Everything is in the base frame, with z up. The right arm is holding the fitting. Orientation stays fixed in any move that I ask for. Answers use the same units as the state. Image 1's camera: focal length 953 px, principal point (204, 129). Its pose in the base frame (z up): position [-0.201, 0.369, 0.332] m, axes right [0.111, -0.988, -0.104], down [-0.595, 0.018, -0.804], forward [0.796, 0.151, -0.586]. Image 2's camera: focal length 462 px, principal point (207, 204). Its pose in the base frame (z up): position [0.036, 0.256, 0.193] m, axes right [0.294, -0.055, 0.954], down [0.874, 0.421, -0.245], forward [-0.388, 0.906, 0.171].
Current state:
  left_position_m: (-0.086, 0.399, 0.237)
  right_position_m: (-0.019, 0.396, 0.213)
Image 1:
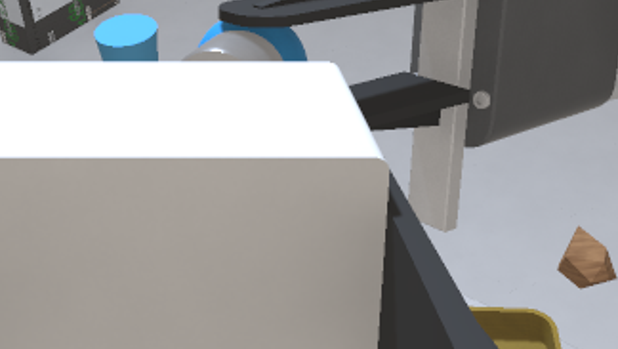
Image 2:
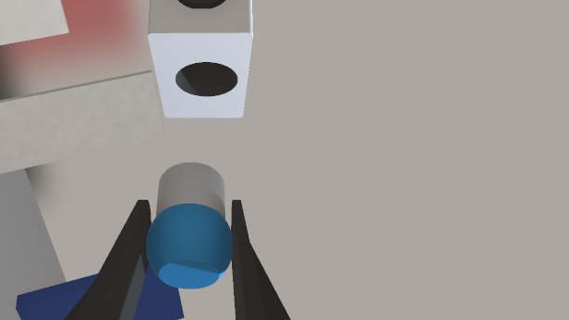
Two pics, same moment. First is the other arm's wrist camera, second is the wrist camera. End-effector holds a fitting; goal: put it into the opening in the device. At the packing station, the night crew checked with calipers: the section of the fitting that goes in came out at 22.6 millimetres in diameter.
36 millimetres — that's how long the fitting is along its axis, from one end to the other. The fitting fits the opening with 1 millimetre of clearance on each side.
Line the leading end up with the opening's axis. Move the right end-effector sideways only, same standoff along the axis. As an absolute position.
(-0.019, 0.404, 0.218)
